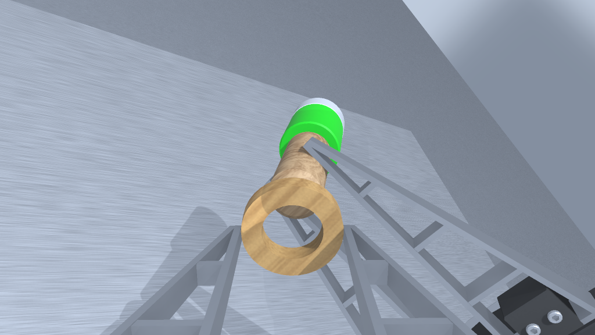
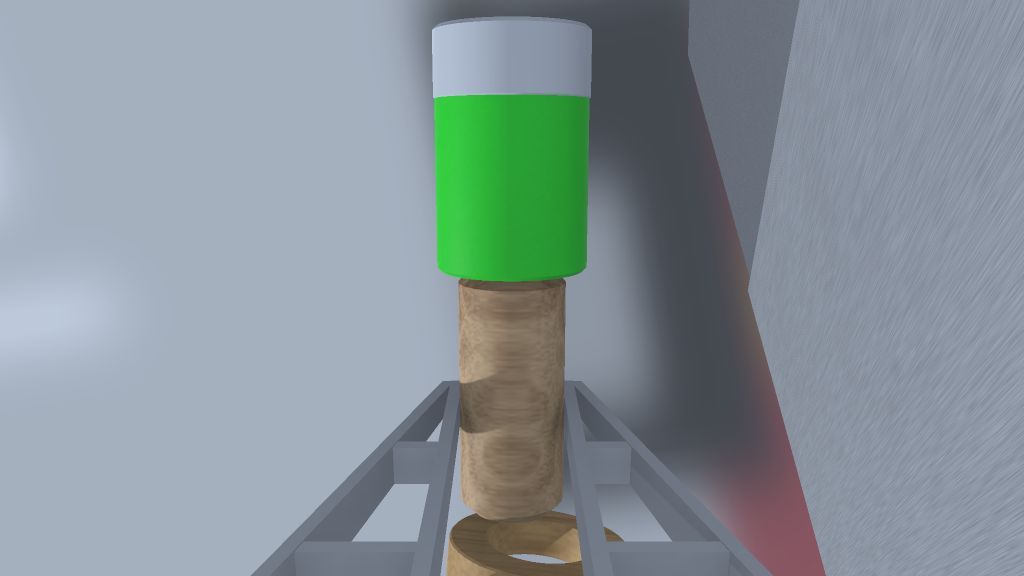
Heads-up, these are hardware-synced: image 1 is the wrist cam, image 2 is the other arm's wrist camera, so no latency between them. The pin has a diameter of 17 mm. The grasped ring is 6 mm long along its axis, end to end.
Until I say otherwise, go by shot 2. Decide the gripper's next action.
Swing the grasped ring's back end 5° right and 7° away from the camera, pivoting on its leading end. Move the grasped ring 4.7 mm left and 4.1 mm away from the camera. Then push it straight on.
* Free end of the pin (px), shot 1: [294, 197]
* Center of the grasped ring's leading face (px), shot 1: [292, 222]
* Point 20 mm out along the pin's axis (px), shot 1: [283, 230]
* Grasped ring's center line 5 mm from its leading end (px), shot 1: [292, 230]
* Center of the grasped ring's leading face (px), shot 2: [540, 540]
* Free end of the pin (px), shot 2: [512, 504]
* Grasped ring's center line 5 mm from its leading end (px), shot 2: [537, 569]
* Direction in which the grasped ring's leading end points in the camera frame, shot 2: [0.10, -0.99, -0.07]
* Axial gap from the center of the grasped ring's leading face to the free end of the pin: 4.1 mm
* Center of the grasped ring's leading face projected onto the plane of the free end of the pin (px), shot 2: [540, 516]
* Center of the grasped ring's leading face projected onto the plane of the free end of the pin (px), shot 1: [294, 215]
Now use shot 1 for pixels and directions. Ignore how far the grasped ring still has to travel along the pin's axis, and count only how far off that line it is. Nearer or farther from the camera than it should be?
farther
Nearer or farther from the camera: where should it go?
nearer
